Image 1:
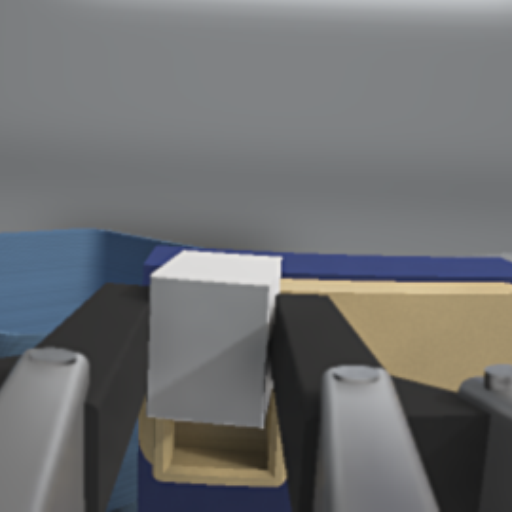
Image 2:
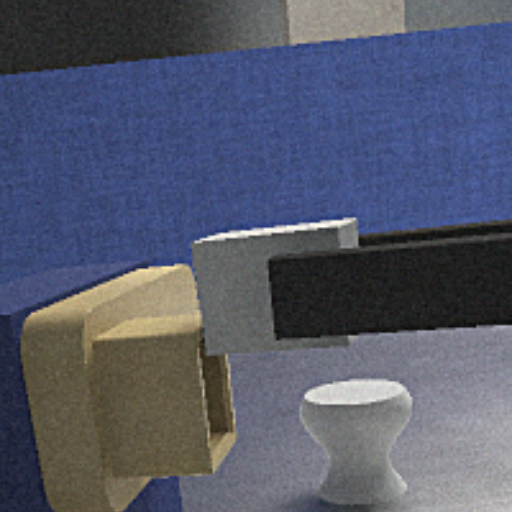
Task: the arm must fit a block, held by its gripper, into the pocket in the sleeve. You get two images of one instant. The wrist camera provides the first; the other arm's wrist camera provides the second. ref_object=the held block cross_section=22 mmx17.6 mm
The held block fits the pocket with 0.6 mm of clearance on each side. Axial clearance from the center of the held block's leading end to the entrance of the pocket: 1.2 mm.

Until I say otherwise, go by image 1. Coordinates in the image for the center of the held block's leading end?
(229, 313)

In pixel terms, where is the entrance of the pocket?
(221, 415)

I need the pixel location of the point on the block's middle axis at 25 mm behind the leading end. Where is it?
(210, 346)

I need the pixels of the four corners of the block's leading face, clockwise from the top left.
(183, 250), (281, 257), (274, 374), (178, 367)

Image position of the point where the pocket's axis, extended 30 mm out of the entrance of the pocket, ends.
(218, 481)

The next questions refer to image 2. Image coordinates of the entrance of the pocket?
(217, 391)

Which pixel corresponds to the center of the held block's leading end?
(212, 293)

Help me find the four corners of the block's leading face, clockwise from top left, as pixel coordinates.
(190, 242), (219, 233), (232, 337), (205, 355)

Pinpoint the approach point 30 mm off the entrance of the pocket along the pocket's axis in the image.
(361, 382)

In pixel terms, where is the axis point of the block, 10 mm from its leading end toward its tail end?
(259, 288)

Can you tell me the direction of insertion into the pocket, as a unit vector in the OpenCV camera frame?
[-0.97, 0.04, 0.24]

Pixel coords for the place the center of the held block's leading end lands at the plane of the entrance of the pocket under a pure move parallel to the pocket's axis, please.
(206, 293)

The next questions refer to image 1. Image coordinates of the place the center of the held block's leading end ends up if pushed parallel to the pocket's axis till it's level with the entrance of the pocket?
(229, 312)

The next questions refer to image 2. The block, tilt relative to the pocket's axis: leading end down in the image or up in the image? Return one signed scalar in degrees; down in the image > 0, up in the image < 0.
0

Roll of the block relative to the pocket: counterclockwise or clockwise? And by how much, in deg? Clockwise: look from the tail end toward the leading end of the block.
0 deg

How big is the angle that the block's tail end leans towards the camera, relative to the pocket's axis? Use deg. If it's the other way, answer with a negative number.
+6

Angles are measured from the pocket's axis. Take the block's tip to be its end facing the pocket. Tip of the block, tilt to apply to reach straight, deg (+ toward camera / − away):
6°

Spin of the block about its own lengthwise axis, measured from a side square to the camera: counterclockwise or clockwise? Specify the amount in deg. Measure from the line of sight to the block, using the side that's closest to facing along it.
Counterclockwise, 7 deg

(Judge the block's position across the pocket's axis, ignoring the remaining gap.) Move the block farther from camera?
Yes

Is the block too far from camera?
No
